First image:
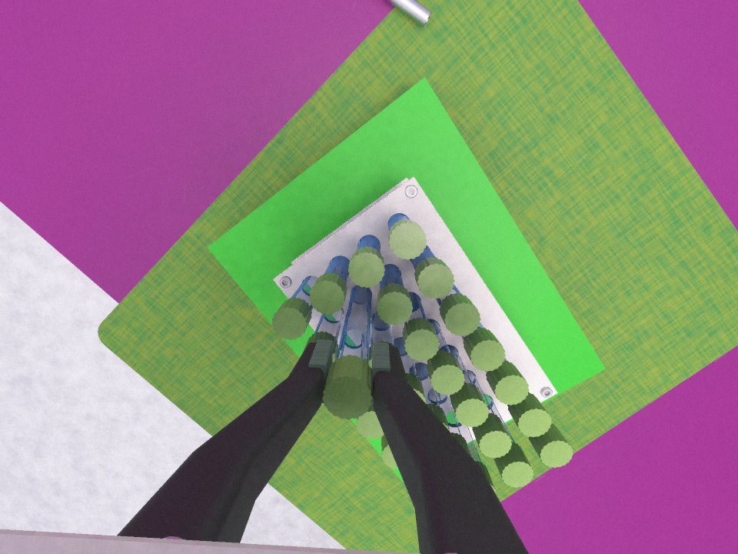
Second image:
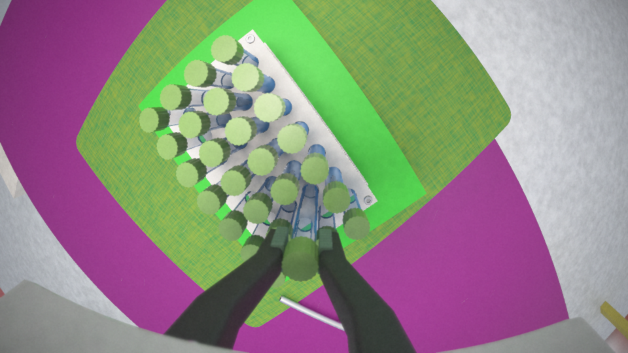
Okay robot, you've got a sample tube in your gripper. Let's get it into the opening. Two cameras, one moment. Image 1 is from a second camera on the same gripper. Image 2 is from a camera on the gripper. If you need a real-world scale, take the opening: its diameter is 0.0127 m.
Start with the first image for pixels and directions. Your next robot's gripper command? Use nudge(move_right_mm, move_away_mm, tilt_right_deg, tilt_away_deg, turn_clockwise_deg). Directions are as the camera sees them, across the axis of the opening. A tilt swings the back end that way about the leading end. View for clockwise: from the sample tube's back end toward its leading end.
nudge(-0.1, 0.2, 0, 0, 0)
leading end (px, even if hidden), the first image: (361, 294)
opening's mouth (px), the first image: (361, 294)
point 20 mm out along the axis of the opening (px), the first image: (359, 306)
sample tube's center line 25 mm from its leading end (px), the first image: (359, 309)
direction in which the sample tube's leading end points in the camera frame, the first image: [0.03, -0.25, 0.97]
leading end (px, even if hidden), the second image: (310, 191)
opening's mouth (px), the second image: (310, 190)
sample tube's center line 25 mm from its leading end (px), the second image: (308, 202)
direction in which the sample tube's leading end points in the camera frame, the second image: [0.03, -0.25, 0.97]
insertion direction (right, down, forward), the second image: [0.03, -0.25, 0.97]
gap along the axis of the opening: 1.3 mm
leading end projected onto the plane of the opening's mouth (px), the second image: (310, 190)
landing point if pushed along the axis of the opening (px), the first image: (361, 294)
